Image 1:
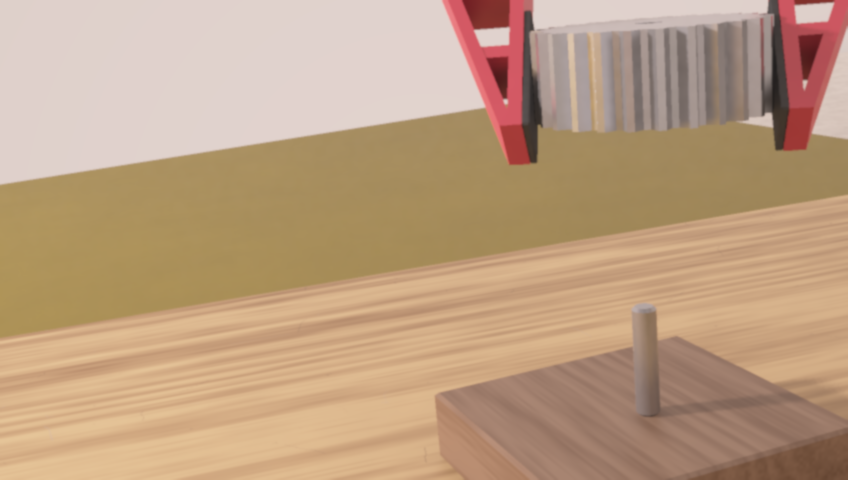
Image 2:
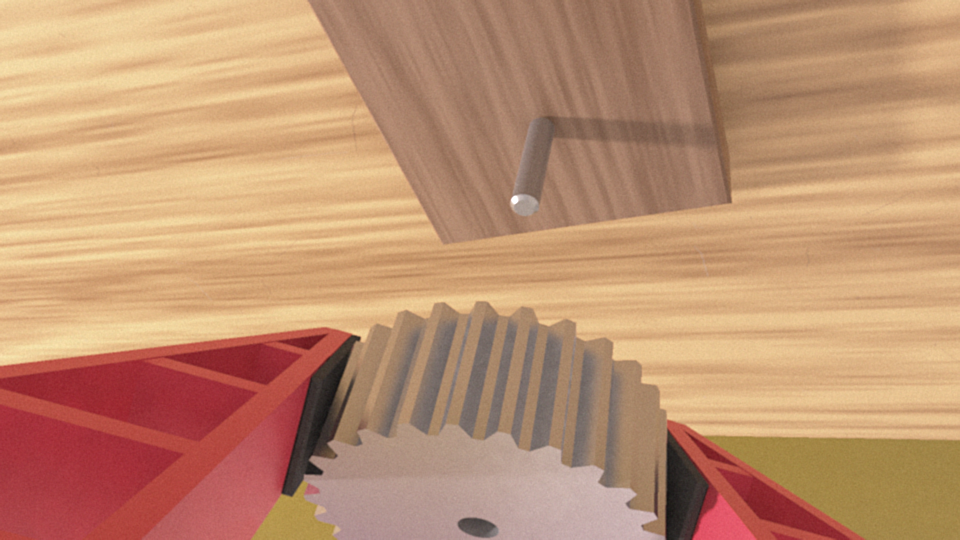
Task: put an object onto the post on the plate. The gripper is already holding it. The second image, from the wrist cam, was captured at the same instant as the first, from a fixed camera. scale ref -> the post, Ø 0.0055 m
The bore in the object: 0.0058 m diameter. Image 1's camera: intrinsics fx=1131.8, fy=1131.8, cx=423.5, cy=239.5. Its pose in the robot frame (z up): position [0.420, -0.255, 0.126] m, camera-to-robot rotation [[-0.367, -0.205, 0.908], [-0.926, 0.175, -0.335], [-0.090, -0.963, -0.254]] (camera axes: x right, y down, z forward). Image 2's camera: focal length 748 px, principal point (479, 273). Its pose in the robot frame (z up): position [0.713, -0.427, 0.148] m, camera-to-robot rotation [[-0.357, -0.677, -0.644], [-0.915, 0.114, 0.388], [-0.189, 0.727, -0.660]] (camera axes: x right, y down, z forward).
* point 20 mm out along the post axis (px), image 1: (640, 219)
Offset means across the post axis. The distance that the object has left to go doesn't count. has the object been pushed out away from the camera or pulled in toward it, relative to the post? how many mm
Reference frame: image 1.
pulled in toward the camera, 2.0 mm
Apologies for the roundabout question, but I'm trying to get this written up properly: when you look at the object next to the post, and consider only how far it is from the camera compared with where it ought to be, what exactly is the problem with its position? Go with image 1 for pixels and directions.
It's too close to the camera
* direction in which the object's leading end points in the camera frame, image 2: [0.18, -0.71, 0.69]
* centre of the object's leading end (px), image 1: (652, 114)
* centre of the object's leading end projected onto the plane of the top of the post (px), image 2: (539, 220)
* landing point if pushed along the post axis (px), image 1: (659, 308)
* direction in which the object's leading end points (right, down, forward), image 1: [0.08, 0.97, 0.22]
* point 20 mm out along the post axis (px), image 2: (506, 286)
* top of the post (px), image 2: (524, 208)
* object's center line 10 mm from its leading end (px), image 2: (489, 468)
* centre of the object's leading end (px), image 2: (500, 411)
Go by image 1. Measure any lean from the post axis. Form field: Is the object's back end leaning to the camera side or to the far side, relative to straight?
The back end leans 2° to the far side.
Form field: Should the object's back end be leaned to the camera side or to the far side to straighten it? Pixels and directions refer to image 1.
The back end should be leaned 2° to the camera side.
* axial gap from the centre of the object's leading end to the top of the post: 43.1 mm
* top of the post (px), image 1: (643, 306)
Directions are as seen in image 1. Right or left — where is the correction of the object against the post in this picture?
Left
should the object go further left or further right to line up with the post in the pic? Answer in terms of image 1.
further left
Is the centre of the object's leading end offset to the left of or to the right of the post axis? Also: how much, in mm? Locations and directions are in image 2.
3.3 mm right
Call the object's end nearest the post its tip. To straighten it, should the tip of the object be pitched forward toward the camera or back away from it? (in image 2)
The tip should be pitched forward toward the camera.
